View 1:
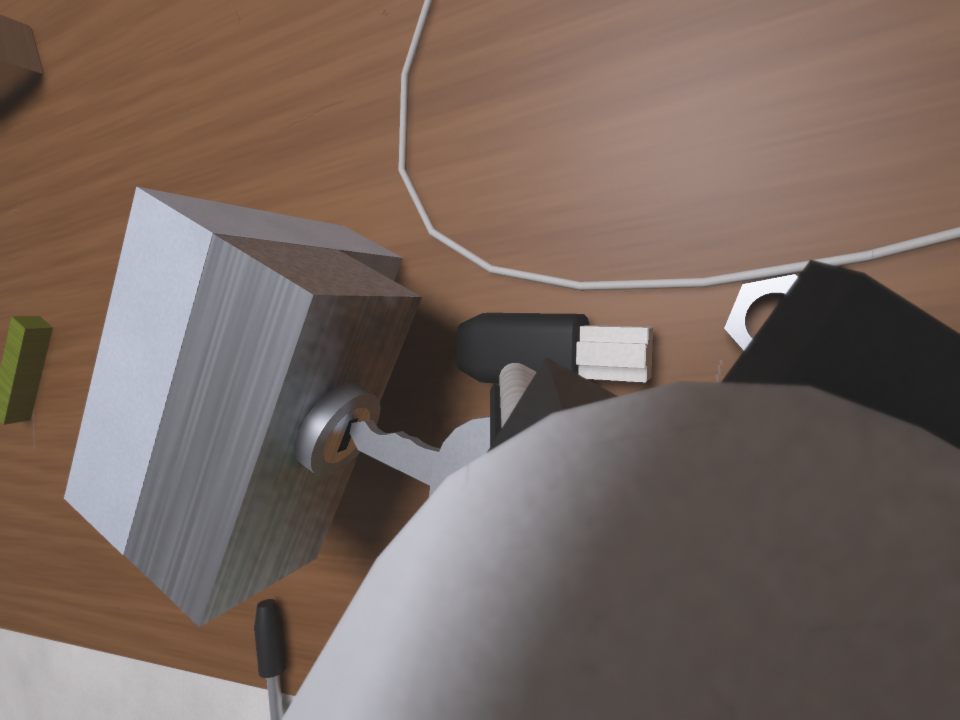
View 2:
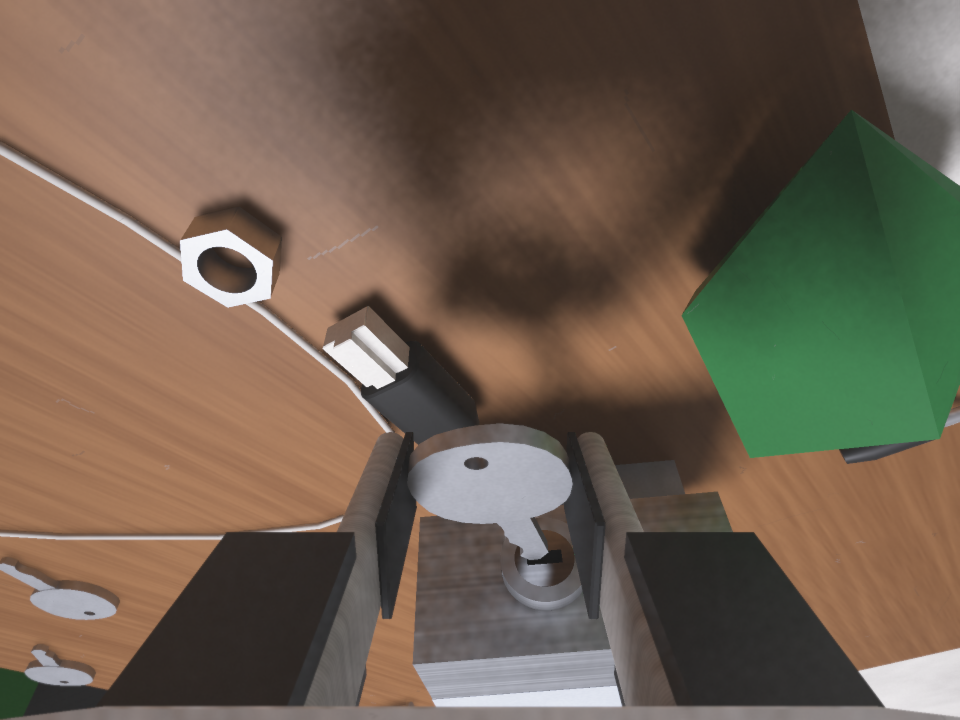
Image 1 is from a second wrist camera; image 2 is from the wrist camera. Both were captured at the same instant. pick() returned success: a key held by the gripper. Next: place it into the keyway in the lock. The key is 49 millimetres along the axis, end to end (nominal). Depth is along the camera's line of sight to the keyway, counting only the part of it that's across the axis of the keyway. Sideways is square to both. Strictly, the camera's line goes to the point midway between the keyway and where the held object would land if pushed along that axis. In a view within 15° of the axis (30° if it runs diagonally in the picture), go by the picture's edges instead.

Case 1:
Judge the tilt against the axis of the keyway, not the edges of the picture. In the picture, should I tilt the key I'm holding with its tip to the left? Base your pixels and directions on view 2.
Yes

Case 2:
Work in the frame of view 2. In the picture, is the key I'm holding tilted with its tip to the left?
No

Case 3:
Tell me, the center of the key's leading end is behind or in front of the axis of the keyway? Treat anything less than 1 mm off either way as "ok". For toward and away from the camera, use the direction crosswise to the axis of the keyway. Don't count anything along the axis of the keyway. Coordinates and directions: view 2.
ok

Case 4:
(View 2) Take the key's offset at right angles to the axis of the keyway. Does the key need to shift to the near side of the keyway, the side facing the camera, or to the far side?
near

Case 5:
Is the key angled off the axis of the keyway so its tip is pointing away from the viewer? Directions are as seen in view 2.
yes

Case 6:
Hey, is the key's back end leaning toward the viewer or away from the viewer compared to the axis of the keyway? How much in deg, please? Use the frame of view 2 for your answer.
4° toward

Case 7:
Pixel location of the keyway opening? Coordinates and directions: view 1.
[347, 435]

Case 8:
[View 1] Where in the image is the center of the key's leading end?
[354, 427]

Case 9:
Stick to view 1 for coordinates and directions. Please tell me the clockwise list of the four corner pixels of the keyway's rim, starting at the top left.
[349, 420], [358, 417], [346, 449], [336, 452]

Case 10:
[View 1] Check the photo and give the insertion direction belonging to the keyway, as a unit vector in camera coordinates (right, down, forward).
[-0.82, -0.48, 0.32]

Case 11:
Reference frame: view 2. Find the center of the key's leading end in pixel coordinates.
[534, 554]

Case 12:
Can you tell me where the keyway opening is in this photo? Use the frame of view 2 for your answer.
[544, 557]

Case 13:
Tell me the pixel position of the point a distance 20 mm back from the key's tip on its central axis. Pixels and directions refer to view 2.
[511, 515]

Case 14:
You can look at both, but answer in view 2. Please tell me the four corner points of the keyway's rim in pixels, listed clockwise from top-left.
[526, 552], [561, 549], [562, 562], [527, 565]

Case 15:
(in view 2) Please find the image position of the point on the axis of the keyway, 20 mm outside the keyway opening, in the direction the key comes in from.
[541, 509]

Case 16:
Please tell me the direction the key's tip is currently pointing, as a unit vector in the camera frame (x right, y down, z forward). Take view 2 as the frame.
[0.28, 0.62, 0.73]

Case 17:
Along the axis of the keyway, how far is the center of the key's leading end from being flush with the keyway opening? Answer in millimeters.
0 mm

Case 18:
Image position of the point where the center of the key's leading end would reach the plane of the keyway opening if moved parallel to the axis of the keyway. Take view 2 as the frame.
[534, 555]

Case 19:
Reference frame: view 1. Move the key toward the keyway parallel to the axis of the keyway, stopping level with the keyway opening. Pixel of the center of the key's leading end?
[353, 426]

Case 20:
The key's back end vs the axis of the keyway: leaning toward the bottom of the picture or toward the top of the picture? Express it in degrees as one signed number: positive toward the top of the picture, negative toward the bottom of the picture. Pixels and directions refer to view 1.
7

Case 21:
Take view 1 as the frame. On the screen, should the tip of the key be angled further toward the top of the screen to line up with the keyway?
Yes
